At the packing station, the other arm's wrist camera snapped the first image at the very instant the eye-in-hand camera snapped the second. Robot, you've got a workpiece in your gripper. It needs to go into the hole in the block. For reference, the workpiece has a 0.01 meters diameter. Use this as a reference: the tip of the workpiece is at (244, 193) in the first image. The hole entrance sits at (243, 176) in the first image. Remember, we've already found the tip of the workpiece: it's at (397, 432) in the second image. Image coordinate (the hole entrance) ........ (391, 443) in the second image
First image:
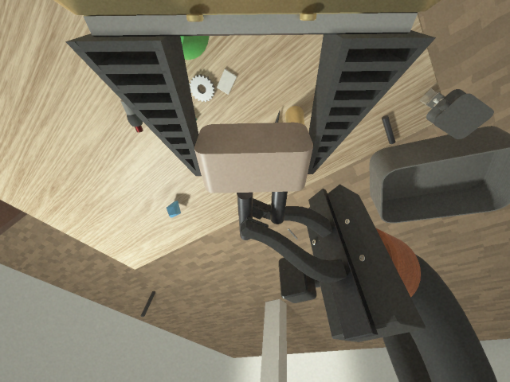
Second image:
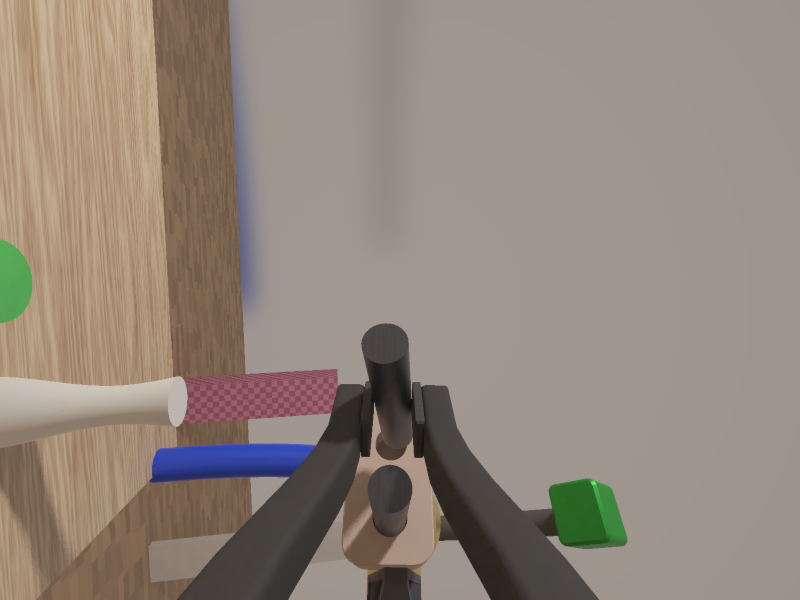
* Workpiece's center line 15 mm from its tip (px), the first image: (245, 207)
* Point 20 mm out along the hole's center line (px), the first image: (245, 199)
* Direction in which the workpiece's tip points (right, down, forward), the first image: [0.02, -0.67, -0.74]
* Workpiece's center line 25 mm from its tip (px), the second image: (392, 399)
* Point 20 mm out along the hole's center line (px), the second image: (391, 424)
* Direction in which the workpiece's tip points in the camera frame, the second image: [0.06, 0.61, 0.79]
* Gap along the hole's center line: 12.1 mm
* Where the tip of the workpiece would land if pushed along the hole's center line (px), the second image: (397, 444)
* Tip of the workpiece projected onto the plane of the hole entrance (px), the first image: (243, 178)

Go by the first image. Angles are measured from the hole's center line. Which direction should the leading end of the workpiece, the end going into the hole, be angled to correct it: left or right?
left

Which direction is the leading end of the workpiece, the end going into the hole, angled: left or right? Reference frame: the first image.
right

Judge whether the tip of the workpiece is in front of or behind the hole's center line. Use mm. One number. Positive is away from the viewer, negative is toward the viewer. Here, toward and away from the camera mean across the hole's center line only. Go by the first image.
-2.0

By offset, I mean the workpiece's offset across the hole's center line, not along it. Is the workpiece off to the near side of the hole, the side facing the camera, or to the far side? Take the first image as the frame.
near

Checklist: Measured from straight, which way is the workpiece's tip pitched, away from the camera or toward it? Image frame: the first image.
The tip is pitched 4° toward the camera.

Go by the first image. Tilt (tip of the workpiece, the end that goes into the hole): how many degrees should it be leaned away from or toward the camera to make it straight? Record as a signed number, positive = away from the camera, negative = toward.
4°

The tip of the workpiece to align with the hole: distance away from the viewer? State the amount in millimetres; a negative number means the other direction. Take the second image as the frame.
0.1
